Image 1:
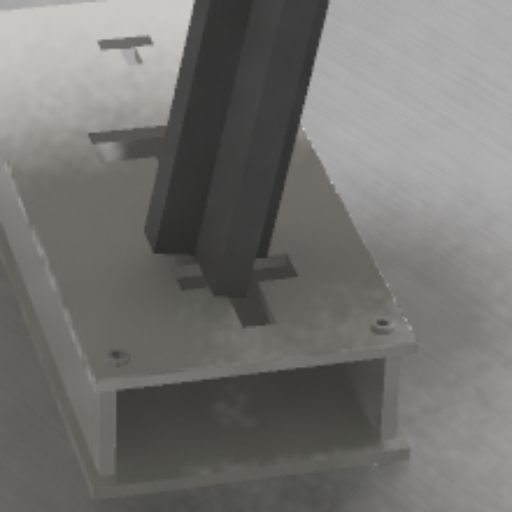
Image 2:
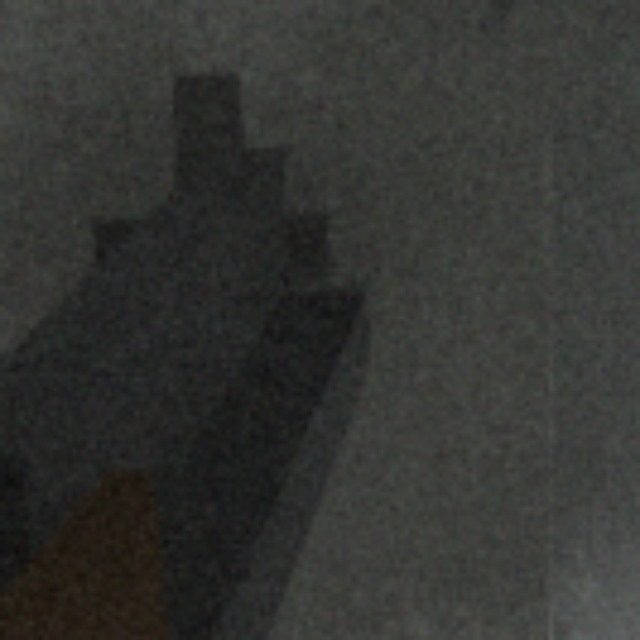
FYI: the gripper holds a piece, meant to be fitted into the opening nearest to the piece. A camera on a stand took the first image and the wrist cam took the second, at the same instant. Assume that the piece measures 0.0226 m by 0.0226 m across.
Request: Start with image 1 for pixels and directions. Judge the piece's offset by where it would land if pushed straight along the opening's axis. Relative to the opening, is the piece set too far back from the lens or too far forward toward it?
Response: Too far back from the lens, 5.7 mm.
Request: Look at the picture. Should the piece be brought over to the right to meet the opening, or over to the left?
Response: right
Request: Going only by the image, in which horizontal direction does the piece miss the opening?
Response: Leftward
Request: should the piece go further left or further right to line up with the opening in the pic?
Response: further right
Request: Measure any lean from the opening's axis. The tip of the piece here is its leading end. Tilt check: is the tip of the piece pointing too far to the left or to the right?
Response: left
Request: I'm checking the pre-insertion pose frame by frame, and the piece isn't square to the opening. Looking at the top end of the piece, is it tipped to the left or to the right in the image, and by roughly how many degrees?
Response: To the right, about 10°
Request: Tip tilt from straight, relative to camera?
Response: 3° toward the camera.
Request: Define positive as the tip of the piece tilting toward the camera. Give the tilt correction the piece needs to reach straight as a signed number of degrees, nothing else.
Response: -3
